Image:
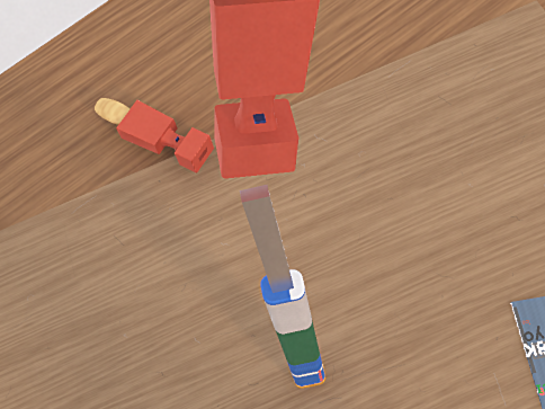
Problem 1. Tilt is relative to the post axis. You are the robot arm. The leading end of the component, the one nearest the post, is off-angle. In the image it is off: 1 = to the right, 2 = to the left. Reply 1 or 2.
2
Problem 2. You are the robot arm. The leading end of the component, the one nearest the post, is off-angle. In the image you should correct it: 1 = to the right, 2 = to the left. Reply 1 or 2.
1
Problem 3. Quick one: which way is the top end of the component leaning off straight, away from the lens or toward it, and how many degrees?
Away from the lens, 10.1°
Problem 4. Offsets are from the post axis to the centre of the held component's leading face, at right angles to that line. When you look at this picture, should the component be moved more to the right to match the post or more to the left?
left
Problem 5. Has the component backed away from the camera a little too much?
Yes
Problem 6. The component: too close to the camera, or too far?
Too far
